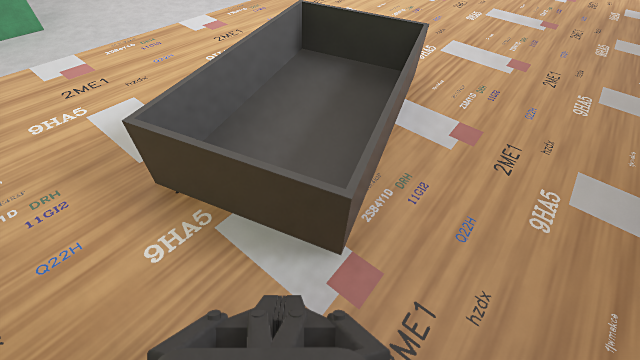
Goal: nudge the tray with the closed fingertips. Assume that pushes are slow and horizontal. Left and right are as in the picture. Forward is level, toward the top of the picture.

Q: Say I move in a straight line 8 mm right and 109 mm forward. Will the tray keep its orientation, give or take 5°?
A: Yes
